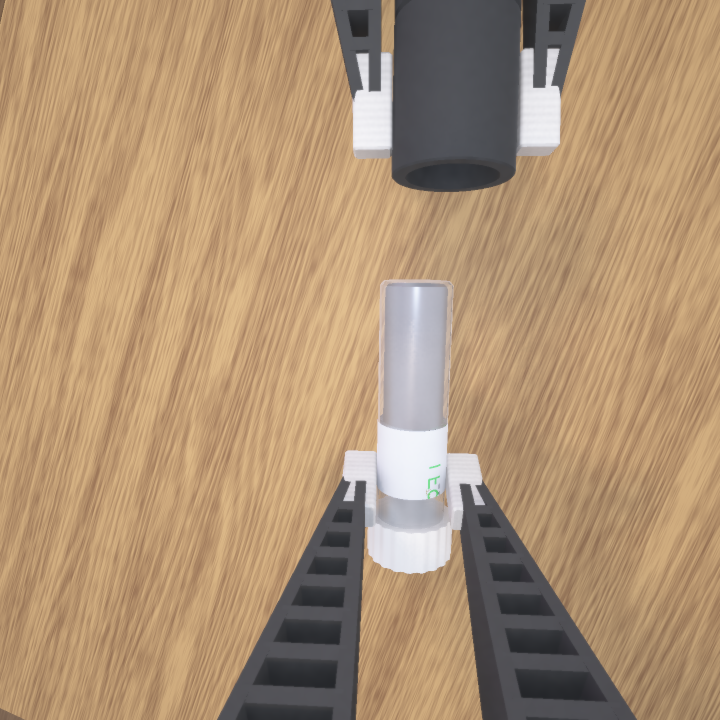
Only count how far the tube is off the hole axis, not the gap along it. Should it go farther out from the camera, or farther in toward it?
Farther in toward the camera, 8.2 mm.
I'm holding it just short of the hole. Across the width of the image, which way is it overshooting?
To the left.
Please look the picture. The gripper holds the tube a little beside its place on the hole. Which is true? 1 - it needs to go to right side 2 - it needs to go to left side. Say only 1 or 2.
1
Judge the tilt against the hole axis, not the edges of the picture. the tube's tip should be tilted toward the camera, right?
no
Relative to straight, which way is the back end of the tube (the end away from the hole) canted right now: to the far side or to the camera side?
Far side
